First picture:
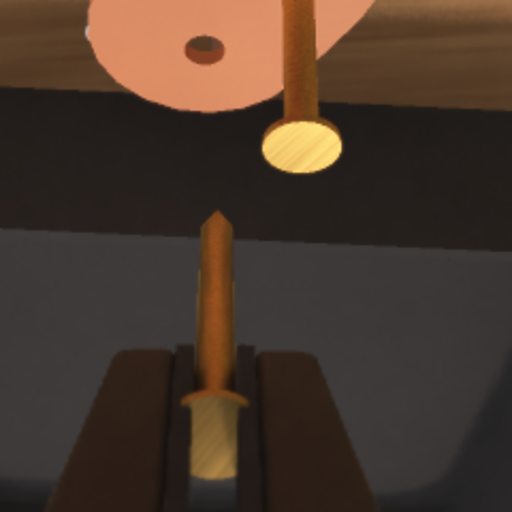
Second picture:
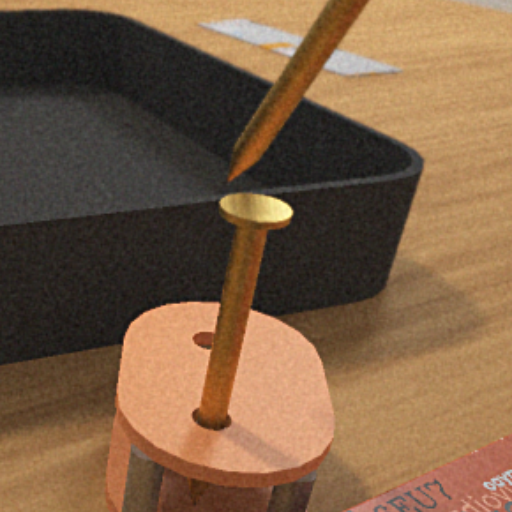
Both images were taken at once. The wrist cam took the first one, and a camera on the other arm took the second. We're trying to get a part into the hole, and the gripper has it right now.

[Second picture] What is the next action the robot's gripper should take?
Swing the part's back end 18° left and 24° to the far side, pivoting on its tip. Shift the part 1.7 mm right and 1.5 mm to the far side. Then slide it straight in.
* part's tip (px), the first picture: [217, 212]
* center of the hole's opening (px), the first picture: [204, 50]
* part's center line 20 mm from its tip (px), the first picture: [216, 286]
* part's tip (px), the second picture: [228, 179]
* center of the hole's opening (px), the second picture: [210, 340]
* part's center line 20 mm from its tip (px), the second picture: [300, 72]
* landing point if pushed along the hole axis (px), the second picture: [198, 343]
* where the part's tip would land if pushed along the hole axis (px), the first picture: [221, 50]
